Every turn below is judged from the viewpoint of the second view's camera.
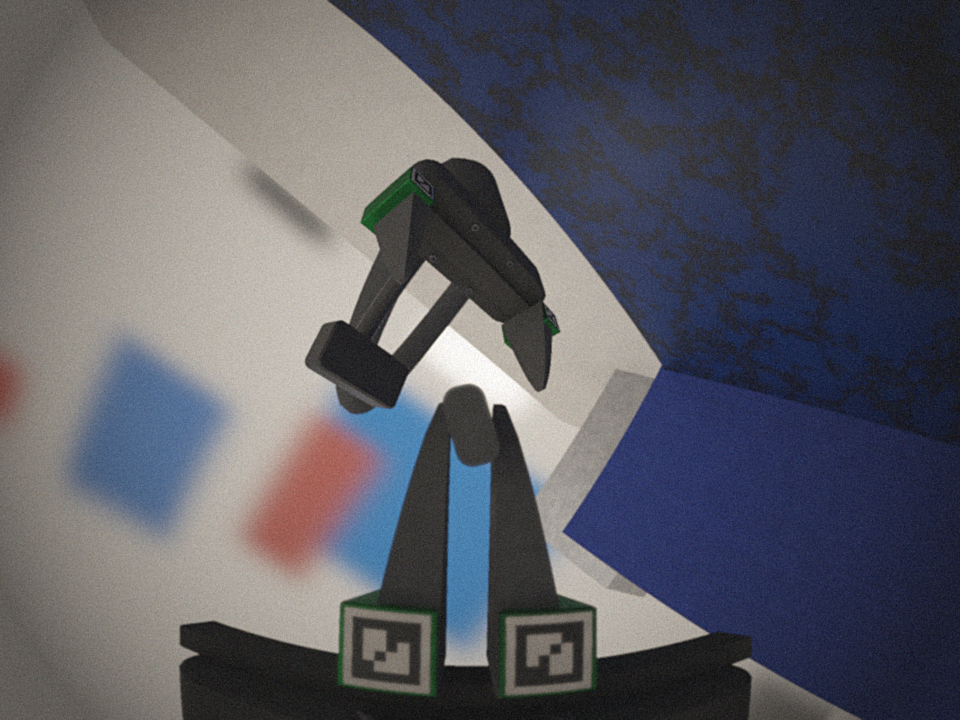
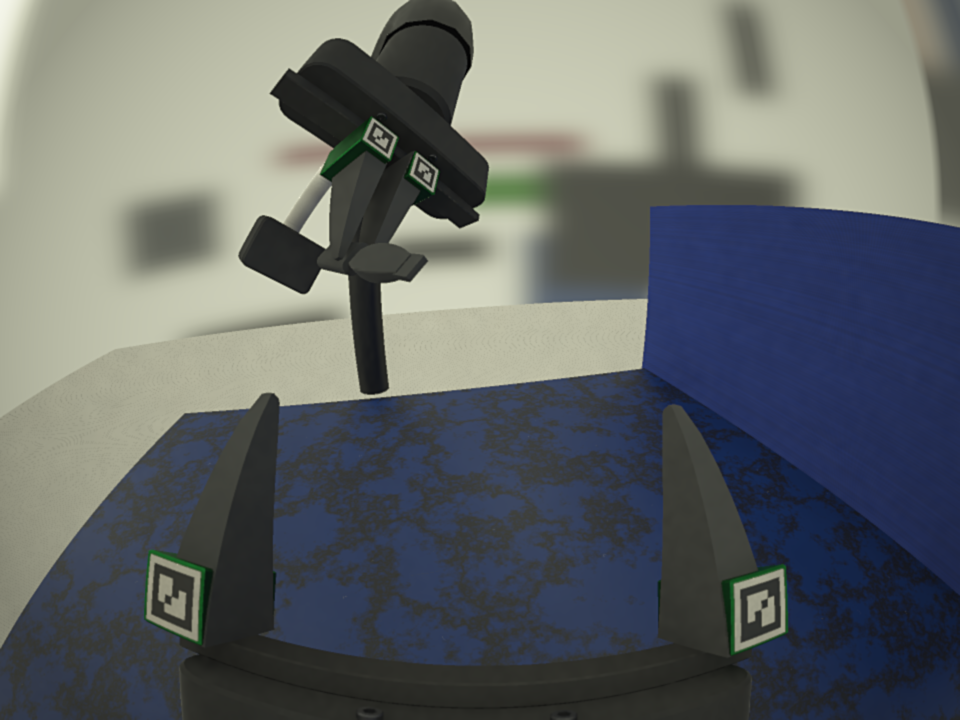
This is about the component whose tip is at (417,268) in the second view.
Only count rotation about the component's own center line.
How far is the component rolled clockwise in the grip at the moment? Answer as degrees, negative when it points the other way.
16.8

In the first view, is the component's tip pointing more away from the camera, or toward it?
Away

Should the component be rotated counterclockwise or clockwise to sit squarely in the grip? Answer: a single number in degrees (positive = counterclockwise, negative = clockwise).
16.8
